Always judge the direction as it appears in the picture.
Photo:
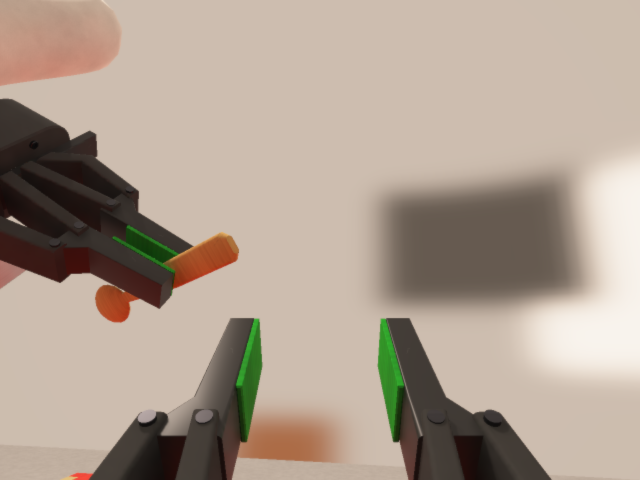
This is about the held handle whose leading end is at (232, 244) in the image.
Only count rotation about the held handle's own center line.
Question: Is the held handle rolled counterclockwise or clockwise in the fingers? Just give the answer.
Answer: clockwise
